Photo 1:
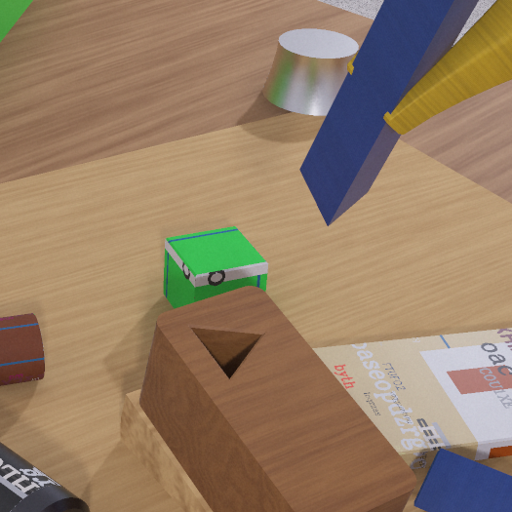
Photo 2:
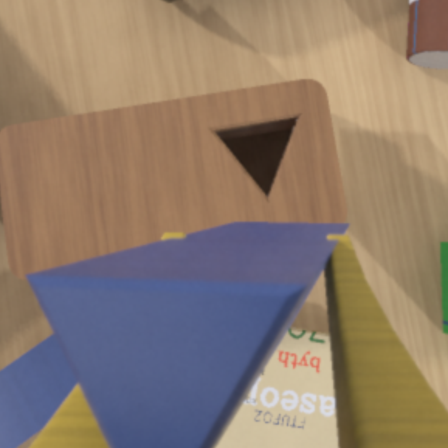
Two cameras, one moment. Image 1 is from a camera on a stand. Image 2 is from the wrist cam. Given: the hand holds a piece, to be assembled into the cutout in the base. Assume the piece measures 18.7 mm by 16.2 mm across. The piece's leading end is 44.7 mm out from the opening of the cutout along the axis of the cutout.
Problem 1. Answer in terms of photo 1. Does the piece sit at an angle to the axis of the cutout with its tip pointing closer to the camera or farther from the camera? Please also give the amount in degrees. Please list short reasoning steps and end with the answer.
Tip at (330, 197)
50 mm back along its center line: (410, 52)
If it were straight, that would be at (387, 28)
The difference has a component of 12.8 px closer to the camera
At about 2.27 px/mm, that's 12.8 / 2.27 = 5.6 mm
Its back end leans asin(5.6 / 50) = 6° that way, so its tip points farther from the camera
=> 6° farther
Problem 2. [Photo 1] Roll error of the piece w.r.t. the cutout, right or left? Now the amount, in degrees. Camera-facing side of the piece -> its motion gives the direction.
10° left
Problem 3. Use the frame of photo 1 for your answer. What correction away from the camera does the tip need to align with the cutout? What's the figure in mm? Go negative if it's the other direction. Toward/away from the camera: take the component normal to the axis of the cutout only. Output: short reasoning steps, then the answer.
Tip at (330, 197), cutout at (228, 345)
Gap along the axis ≈ 44.7 mm
Pushed straight in, it lands at (290, 318)
Its miss has a component of 43.6 px farther from the camera
Scale that way ≈ 2.59 px/mm
Offset = 43.6 / 2.59 = 16.8 mm
=> -16.8
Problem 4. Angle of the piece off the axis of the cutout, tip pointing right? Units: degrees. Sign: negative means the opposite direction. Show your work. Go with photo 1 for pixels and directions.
Tip at (330, 197)
50 mm back along its center line: (410, 52)
If it were straight, that would be at (387, 28)
The difference has a component of 28.2 px right
At about 4.51 px/mm, that's 28.2 / 4.51 = 6.3 mm
Its back end leans asin(6.3 / 50) = 7° that way, so its tip points left
=> -7
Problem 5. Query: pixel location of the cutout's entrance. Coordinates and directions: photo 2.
(260, 147)
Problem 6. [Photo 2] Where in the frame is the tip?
(293, 255)
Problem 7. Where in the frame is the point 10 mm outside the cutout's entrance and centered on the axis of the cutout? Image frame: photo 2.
(260, 143)
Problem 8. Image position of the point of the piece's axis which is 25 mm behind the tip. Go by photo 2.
(271, 273)
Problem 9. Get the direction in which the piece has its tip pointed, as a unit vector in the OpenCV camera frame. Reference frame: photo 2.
[0.17, 0.09, 0.98]
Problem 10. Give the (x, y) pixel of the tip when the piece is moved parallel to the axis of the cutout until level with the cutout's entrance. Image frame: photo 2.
(281, 243)
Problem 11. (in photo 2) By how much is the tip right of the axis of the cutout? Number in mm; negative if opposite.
4.8
